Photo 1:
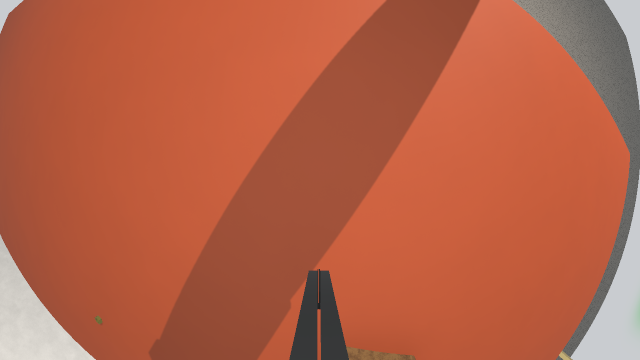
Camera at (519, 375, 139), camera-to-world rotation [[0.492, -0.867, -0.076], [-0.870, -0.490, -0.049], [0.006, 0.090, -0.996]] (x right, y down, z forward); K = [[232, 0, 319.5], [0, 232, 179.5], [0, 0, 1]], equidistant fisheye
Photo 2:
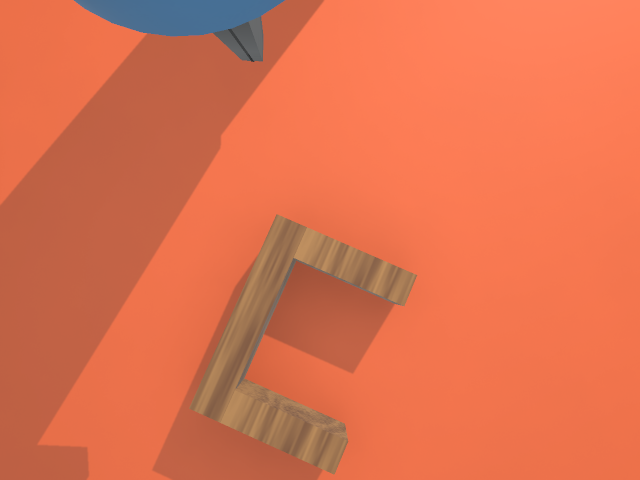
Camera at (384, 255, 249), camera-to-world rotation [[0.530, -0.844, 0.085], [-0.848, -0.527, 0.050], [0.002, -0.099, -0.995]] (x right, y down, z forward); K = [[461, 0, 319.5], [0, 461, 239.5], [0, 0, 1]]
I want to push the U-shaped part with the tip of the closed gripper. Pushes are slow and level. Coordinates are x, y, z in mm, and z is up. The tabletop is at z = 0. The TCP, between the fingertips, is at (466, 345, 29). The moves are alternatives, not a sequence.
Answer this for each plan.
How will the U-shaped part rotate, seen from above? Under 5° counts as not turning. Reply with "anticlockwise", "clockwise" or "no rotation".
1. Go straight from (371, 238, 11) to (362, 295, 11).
anticlockwise
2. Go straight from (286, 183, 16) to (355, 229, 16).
anticlockwise
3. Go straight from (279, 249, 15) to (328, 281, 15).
clockwise
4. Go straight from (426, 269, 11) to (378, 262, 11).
no rotation
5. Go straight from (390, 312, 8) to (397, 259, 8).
clockwise
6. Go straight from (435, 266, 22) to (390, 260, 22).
no rotation
